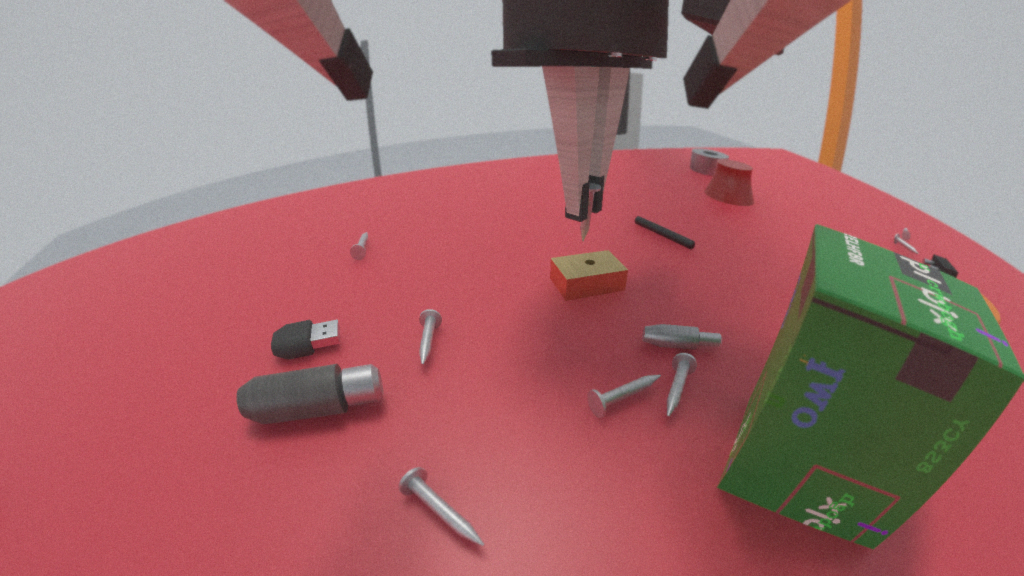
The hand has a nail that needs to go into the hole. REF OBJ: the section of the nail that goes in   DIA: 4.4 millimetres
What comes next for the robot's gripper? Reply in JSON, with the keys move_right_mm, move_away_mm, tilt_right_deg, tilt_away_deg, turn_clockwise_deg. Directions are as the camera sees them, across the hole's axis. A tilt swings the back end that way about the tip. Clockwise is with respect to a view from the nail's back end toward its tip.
{"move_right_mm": 4.2, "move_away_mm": -2.8, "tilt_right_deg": -4, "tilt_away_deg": 2, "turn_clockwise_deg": 0}
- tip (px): (582, 241)
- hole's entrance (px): (590, 262)
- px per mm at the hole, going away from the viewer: 1.0
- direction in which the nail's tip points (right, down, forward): [-0.04, 0.82, 0.57]
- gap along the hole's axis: 10 mm
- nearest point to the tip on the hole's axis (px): (591, 244)
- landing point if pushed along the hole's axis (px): (581, 258)
